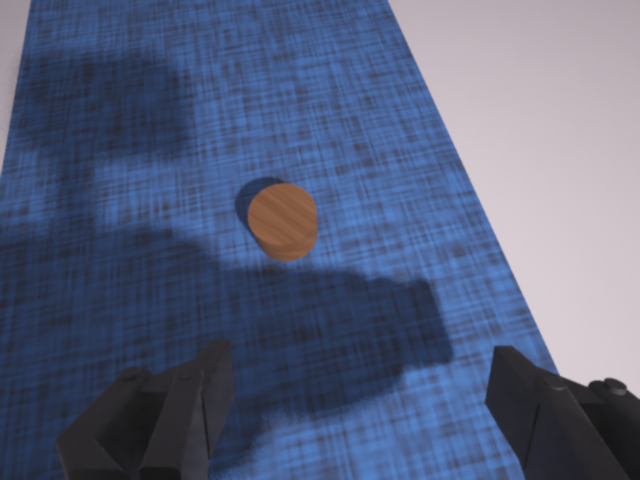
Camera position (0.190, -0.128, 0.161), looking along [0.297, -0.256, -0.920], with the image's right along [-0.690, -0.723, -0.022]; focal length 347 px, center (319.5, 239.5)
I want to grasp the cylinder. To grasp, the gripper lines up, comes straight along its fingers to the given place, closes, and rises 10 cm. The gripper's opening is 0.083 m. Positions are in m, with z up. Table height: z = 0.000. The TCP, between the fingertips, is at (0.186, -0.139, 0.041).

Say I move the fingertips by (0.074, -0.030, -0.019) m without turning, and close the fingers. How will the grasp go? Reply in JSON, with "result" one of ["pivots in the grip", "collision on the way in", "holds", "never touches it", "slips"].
{"result": "holds"}

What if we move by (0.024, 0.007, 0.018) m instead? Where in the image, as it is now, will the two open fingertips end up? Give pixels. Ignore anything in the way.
(149, 320) and (432, 326)

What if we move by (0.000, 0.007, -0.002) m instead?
(217, 384) and (473, 391)
